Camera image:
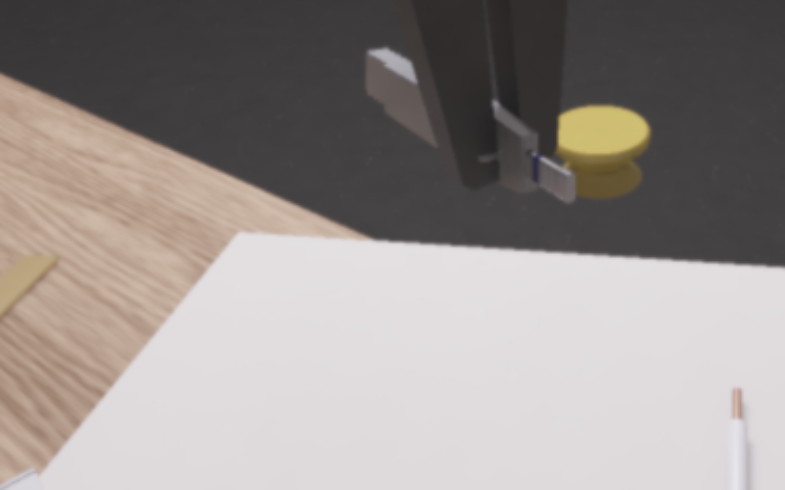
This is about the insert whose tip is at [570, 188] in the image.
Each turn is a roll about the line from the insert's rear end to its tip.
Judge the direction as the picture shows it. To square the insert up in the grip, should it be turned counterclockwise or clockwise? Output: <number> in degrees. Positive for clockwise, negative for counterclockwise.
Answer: -7
